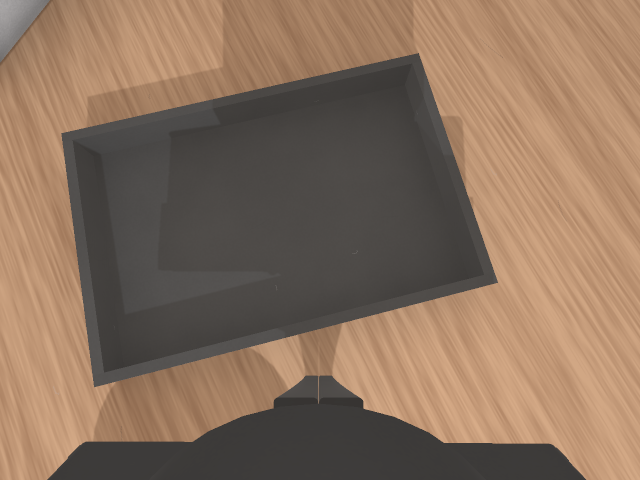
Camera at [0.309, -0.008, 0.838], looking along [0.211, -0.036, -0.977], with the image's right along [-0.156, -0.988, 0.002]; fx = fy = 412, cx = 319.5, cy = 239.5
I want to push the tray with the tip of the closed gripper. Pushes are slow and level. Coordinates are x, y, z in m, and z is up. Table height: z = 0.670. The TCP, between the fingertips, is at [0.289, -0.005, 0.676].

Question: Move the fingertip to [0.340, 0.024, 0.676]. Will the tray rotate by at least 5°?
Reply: Yes
